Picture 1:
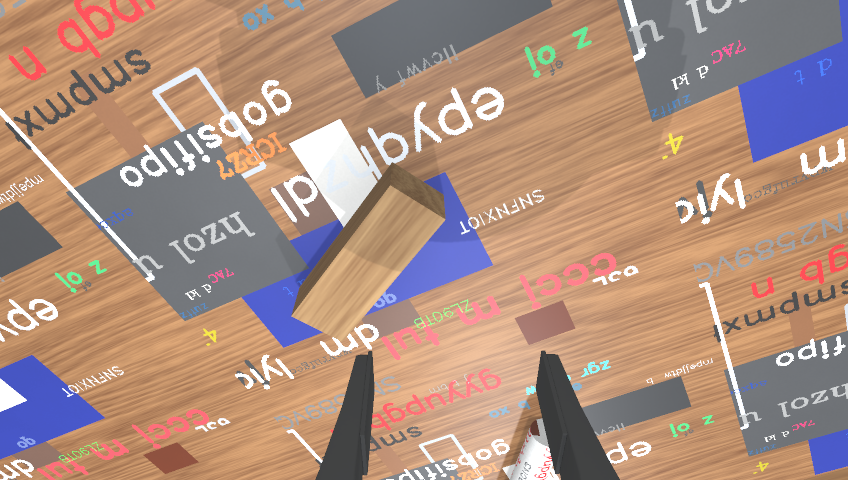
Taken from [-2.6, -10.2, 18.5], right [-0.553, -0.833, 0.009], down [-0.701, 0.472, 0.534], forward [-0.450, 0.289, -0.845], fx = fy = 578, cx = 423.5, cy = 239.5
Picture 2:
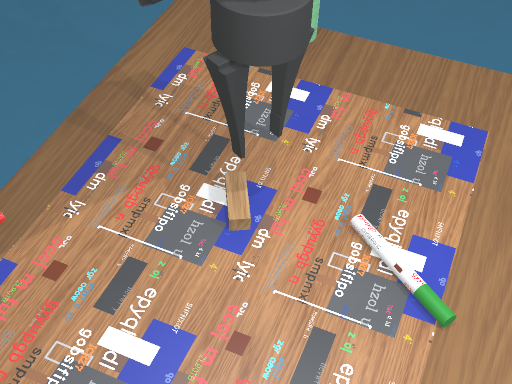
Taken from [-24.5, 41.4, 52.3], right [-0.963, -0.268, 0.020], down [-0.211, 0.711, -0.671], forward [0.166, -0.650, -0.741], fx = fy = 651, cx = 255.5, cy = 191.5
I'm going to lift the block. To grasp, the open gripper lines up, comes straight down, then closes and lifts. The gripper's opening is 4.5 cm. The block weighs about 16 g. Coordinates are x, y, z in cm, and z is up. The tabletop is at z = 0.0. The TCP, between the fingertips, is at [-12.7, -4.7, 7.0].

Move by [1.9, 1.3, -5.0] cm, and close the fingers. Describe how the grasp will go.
The fingers miss it, and close on air.
